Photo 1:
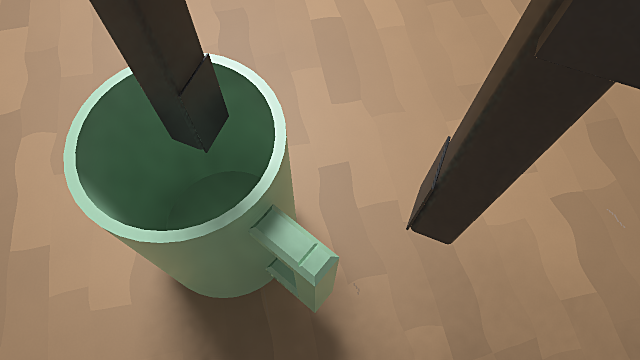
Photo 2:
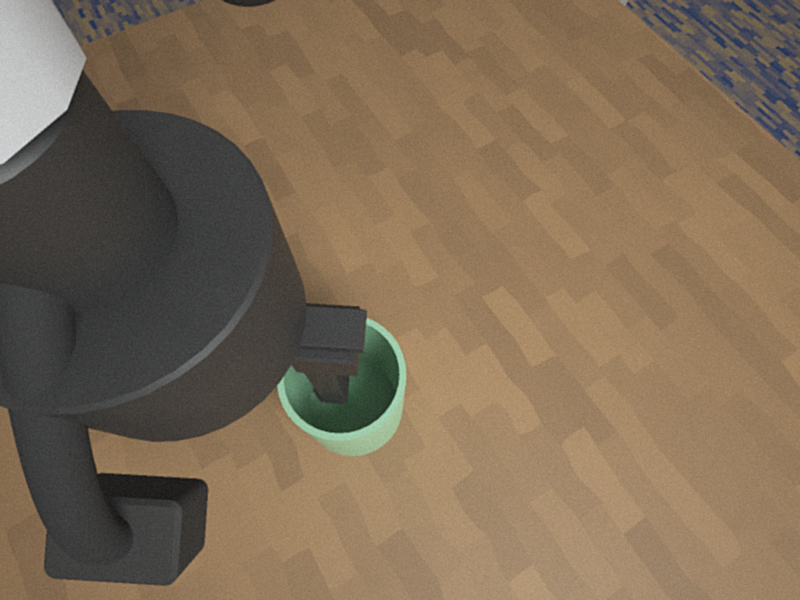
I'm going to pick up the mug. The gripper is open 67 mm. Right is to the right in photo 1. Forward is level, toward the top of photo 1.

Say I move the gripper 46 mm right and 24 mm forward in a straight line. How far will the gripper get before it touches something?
About 13 mm
